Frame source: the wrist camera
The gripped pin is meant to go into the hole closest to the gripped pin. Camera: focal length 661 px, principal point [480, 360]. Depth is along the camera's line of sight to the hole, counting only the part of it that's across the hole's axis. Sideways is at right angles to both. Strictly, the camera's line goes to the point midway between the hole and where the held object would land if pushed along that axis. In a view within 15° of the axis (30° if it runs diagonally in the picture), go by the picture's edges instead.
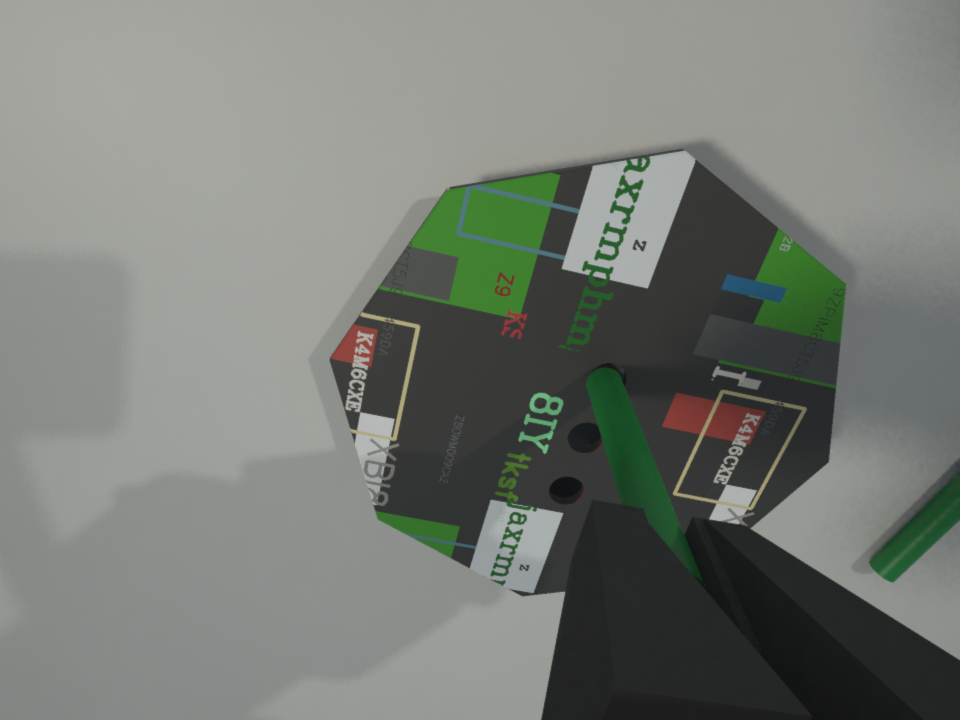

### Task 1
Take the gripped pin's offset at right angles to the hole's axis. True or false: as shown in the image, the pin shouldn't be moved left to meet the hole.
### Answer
True
